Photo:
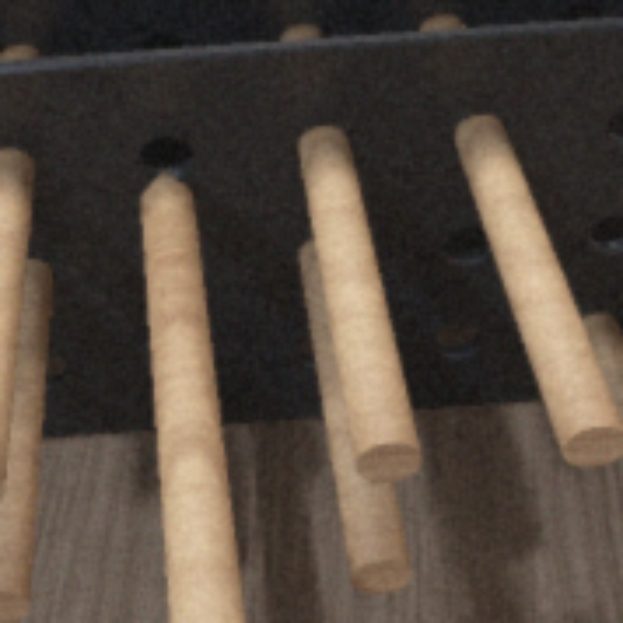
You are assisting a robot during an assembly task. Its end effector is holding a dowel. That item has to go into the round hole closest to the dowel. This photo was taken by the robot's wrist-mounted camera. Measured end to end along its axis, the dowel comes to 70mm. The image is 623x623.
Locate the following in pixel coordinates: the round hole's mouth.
[167, 159]

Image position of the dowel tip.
[164, 178]

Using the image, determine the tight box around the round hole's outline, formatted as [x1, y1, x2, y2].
[140, 140, 193, 178]

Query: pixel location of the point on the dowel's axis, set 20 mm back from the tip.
[179, 325]

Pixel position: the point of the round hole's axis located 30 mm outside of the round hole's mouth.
[176, 400]

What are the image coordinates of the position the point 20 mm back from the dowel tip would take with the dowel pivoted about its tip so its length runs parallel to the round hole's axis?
[170, 330]

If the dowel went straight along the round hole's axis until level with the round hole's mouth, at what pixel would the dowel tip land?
[164, 169]

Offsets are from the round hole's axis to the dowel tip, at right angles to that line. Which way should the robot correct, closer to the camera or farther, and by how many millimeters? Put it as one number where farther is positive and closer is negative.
-1.6 mm

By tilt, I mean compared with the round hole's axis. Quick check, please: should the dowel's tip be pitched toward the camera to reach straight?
Yes

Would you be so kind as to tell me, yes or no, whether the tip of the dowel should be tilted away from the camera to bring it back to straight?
No

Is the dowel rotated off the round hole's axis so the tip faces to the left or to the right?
Left

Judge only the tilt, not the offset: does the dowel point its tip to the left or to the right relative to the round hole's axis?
Left
